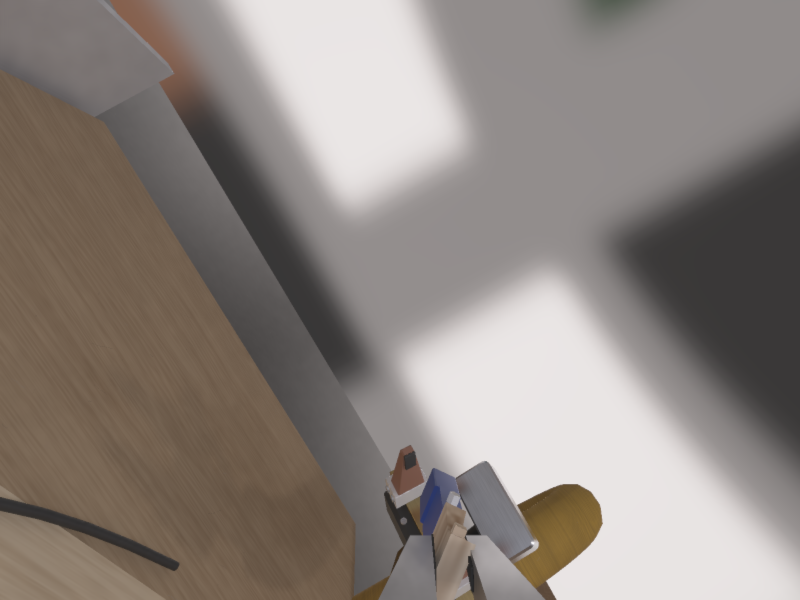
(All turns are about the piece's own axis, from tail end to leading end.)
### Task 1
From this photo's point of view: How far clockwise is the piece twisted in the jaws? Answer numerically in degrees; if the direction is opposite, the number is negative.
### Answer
24.6
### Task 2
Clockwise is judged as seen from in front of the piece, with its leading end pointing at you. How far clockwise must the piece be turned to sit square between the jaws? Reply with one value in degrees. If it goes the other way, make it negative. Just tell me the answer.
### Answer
24.6
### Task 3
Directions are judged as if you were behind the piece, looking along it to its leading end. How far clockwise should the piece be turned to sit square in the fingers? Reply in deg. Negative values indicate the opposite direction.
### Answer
-24.6
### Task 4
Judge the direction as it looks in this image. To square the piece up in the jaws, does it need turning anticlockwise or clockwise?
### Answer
anticlockwise
